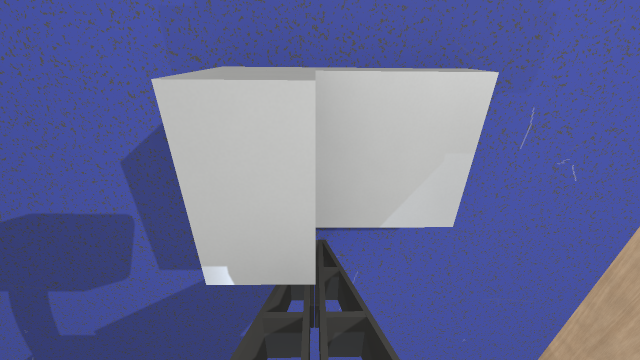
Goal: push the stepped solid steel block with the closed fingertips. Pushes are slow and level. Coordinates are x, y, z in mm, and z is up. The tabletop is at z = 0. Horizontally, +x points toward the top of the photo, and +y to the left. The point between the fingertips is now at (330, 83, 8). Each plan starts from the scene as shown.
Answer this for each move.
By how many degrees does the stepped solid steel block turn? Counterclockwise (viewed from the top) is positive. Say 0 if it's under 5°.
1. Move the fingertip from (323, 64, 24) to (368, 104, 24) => -32
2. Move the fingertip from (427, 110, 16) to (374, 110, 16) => 32
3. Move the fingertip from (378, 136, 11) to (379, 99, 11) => 0
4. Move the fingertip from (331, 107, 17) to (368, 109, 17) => -18
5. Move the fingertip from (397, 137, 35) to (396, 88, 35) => -14
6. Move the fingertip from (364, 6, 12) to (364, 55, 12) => -6
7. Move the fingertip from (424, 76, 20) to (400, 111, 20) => 25
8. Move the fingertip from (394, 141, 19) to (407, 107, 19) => -18
